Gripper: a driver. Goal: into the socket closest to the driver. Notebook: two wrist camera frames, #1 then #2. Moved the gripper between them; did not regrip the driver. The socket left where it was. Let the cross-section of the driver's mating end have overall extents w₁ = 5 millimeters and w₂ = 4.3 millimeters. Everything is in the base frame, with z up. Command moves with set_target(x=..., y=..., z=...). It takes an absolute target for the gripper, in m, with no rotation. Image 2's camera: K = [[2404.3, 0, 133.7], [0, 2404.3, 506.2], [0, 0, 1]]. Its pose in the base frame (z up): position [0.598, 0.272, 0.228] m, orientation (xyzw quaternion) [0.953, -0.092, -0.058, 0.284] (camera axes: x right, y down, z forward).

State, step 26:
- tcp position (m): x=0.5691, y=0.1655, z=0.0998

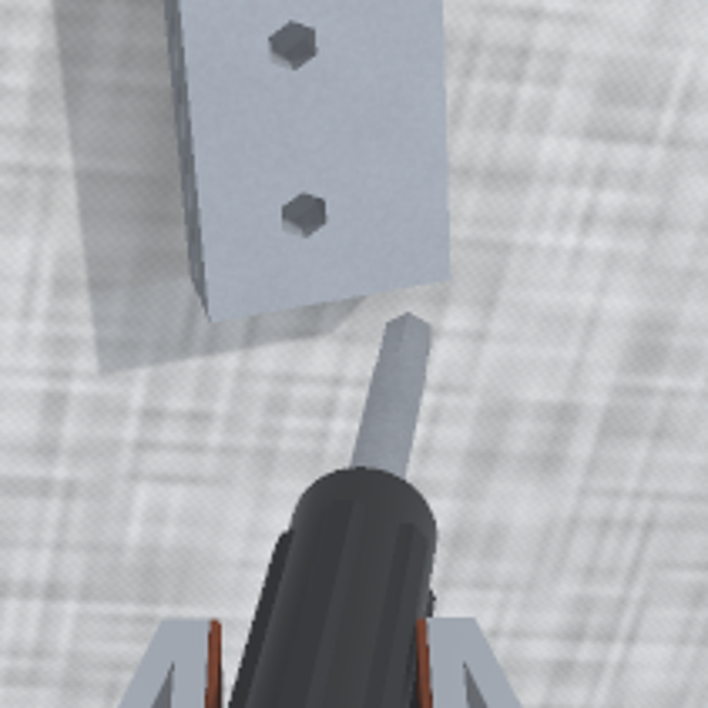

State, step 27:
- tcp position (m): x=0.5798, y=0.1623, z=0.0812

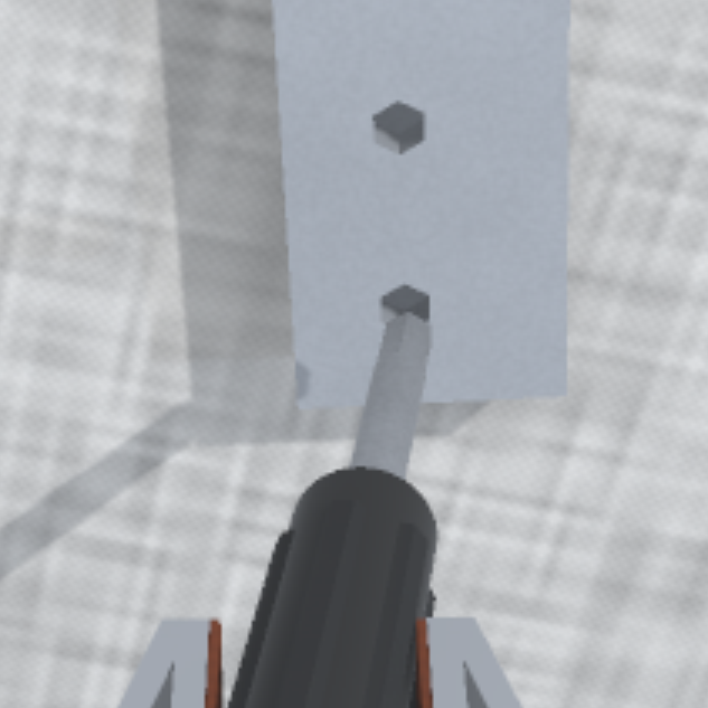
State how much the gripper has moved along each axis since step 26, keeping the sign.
x=0.0107, y=-0.0032, z=-0.0186
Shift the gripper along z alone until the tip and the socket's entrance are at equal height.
set_target(x=0.5798, y=0.1623, z=0.0704)
